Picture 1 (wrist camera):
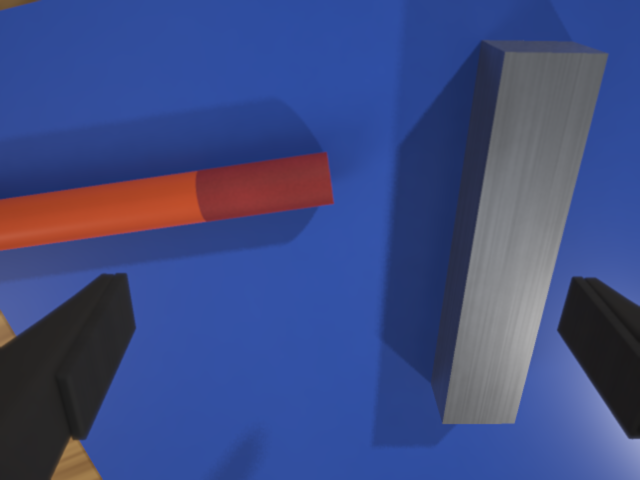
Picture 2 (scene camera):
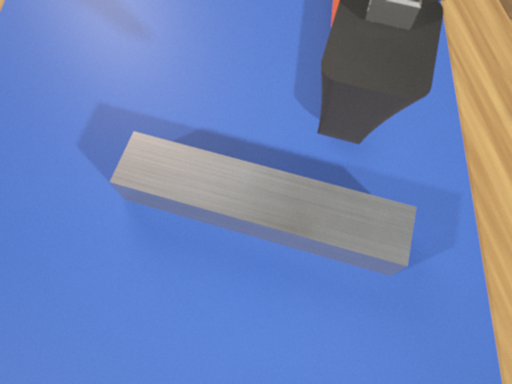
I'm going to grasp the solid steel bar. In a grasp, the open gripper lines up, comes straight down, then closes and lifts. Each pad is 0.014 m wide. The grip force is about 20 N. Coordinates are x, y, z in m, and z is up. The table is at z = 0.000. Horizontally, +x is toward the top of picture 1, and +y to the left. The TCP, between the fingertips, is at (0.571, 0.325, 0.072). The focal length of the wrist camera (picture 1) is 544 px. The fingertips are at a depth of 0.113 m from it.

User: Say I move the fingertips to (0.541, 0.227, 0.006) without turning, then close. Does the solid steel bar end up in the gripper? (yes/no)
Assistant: no
